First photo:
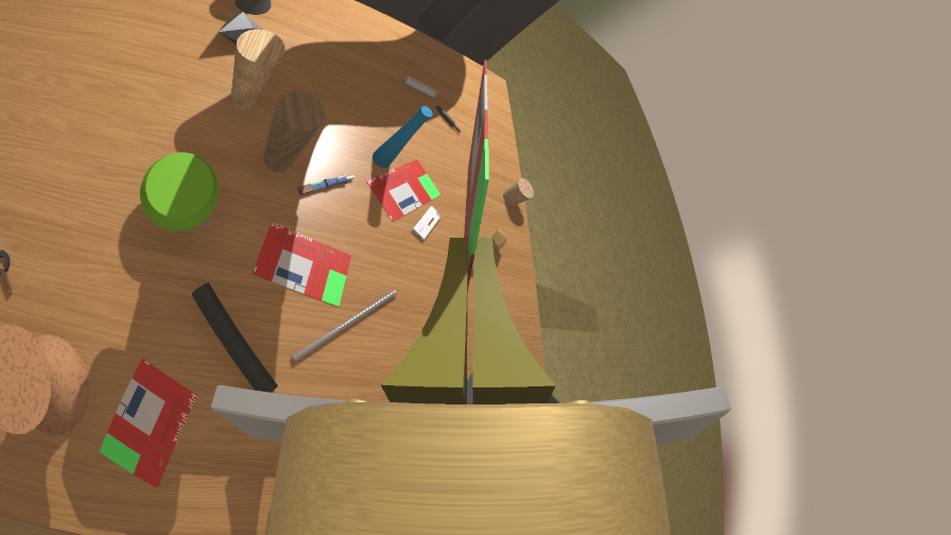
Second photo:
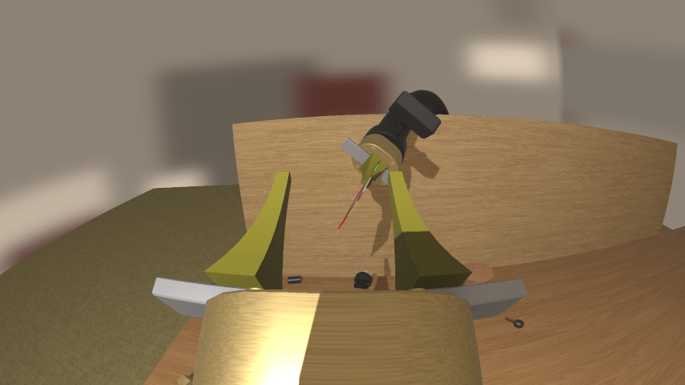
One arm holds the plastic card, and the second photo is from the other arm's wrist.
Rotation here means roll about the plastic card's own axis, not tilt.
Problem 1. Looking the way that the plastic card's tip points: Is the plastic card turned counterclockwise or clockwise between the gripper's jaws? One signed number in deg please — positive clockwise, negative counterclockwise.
8

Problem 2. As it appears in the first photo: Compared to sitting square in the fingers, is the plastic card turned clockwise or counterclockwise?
clockwise

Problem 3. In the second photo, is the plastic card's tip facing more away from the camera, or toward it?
toward

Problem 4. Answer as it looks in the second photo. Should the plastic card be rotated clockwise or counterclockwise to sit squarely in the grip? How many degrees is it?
clockwise, 8 degrees

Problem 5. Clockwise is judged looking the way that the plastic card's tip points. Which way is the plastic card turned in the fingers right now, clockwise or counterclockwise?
clockwise
